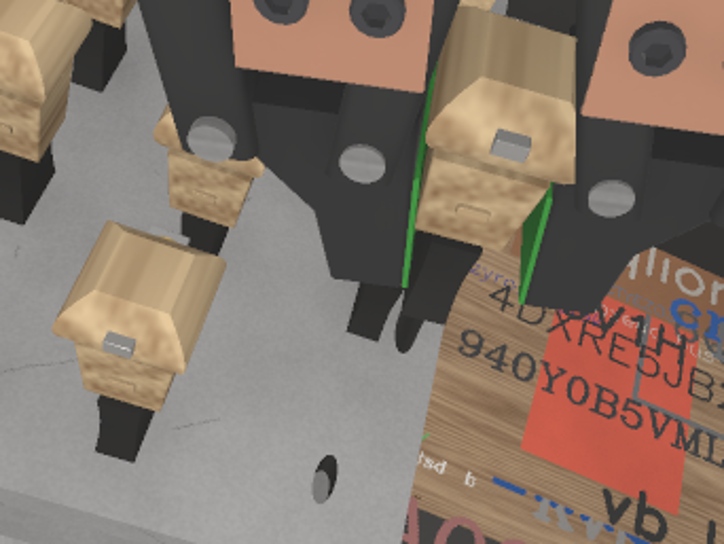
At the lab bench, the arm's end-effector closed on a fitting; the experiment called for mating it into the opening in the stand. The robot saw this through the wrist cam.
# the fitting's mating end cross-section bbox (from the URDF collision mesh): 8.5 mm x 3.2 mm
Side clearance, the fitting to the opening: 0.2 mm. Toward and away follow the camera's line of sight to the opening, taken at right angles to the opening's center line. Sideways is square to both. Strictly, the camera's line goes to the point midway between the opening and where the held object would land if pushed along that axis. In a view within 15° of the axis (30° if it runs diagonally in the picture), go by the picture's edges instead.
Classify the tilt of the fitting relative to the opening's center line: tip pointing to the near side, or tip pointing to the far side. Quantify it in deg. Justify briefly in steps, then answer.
Tip at x=405, y=330
50 mm back along its center line: x=521, y=74
If it were straight, that would be at x=545, y=66
The difference has a component of 16.7 px to the near side
At about 5.95 px/mm, that's 16.7 / 5.95 = 2.8 mm
Its upper end leans asin(2.8 / 50) = 3° that way, so its tip points to the far side
So: far side, 3°
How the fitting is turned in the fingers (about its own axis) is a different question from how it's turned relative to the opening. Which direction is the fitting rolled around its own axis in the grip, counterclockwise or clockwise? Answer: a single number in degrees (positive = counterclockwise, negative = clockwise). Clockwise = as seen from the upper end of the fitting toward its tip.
-1
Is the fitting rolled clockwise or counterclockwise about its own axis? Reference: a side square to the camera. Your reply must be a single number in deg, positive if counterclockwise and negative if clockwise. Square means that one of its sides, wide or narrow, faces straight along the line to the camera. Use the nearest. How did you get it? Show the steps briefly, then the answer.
Across its tip, its midline runs from x=395, y=327 to x=415, y=332
Square to the camera, that would run from x=396, y=325 to x=415, y=334
So it's rolled about 13° counterclockwise
So: 13
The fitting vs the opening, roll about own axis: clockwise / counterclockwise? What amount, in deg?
counterclockwise, 3°
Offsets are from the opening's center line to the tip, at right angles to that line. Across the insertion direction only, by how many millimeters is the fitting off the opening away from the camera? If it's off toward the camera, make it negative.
+12.9 mm
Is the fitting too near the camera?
No
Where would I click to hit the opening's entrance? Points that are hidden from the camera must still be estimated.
x=325, y=478
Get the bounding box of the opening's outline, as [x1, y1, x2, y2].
[312, 454, 337, 504]
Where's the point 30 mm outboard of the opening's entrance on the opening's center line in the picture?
x=373, y=387
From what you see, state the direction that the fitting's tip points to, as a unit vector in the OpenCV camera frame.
[-0.25, 0.51, 0.82]
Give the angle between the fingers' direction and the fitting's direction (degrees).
11°
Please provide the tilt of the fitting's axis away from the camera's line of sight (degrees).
34°
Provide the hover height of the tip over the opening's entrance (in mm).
27.7 mm
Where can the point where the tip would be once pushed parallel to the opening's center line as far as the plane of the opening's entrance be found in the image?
x=358, y=418
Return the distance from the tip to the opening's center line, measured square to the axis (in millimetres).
12.9 mm
